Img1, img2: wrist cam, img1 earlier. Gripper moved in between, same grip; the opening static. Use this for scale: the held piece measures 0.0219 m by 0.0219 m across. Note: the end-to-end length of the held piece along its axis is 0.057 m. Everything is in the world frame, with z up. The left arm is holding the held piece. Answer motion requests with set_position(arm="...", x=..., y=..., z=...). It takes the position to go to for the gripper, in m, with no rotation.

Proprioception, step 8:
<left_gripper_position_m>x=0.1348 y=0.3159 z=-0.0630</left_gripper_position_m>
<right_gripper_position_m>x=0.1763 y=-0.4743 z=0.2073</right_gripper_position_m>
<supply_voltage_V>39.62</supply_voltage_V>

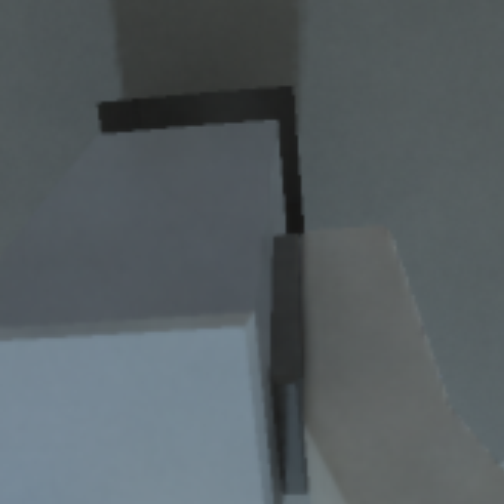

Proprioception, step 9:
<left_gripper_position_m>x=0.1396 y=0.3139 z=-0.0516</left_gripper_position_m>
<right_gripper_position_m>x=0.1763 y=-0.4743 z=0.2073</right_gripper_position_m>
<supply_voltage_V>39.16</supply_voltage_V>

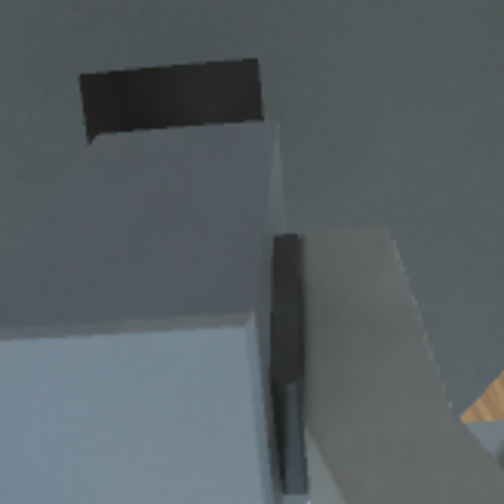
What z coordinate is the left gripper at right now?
-0.0516
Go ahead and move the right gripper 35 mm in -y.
set_position(arm="right", x=0.1763, y=-0.5093, z=0.2073)
